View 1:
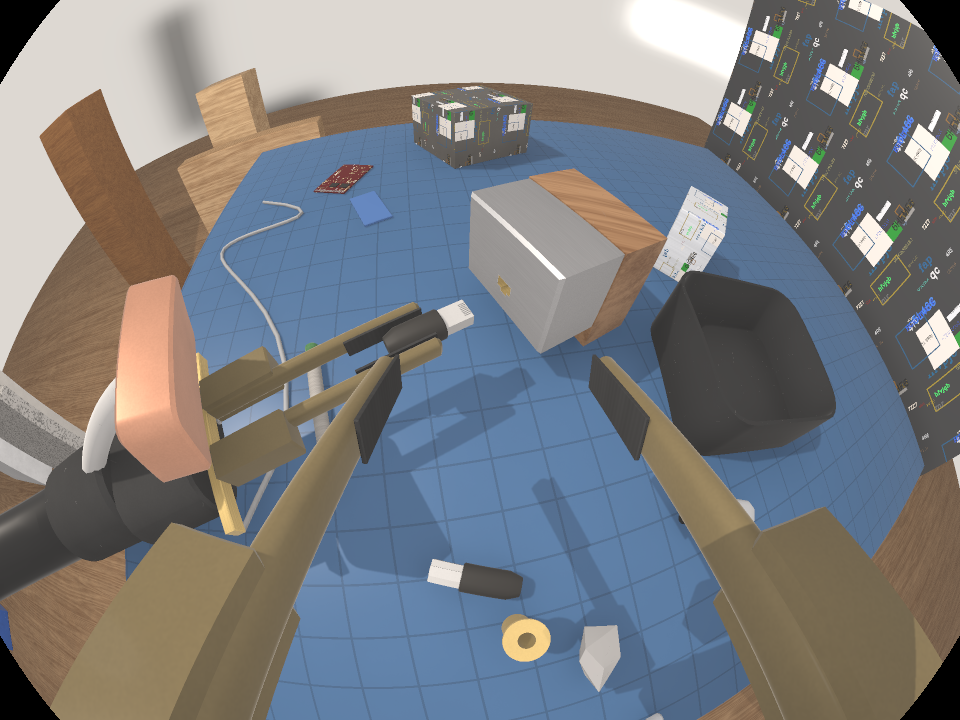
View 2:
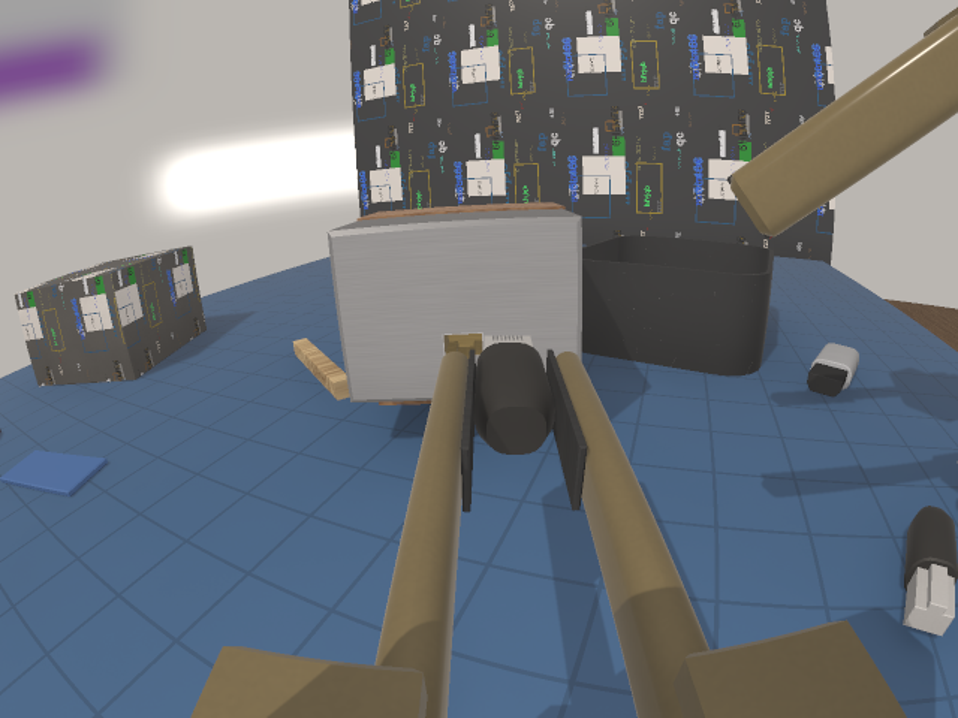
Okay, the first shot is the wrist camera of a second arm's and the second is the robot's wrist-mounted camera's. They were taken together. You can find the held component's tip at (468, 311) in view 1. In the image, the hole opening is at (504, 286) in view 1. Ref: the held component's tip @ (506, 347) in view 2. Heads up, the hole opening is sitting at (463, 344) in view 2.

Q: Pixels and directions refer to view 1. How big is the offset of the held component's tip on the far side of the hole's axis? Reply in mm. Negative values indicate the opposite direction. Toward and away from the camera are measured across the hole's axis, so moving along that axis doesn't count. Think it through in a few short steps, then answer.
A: View 1: leading end at (468, 311), hole at (504, 286)
View 2: leading end at (506, 347), hole at (463, 344)
Let g be the gap along the axis, d the offset away from view 1's camera, and s the offset downward in view 1
s ≈ 5.1 mm
In view 1 it looks 21.0 mm out along the axis: 0.89 g + 0.45 d - 0.01 s = 21.0
In view 2 it looks -1.0 mm out along the axis: 0.33 g + 0.86 d + 0.39 s = -1.0
Solving: g = 31.5 mm, d = -15.6 mm
Answer: -15.6
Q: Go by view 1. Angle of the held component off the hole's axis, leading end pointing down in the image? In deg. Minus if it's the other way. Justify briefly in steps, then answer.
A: Leading end at (468, 311)
30 mm back along its center line: (412, 336)
If it were straight, that would be at (412, 335)
The difference has a component of 0.5 px down in the image
At about 2.13 px/mm, that's 0.5 / 2.13 = 0.2 mm
Its tail end leans asin(0.2 / 30) = 0° that way
Answer: 0
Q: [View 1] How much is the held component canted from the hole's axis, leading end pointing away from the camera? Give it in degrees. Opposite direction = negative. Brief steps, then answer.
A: If it were straight, the held component would be seen about 71° from end-on
It's seen about 71° from end-on
Its tail end leans 71 - 71 = 0°
Answer: 0
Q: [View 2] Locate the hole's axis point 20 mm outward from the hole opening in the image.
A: (459, 367)
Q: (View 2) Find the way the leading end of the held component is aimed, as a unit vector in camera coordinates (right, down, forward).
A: [0.00, -0.35, 0.94]
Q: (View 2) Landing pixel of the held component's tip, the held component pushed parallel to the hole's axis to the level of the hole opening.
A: (503, 315)
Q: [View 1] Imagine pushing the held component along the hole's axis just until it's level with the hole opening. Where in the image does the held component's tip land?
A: (519, 289)
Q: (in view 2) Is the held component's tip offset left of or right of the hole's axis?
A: right
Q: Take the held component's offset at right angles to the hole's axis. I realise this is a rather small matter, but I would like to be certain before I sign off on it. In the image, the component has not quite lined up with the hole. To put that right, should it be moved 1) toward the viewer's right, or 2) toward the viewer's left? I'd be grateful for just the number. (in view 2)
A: 2
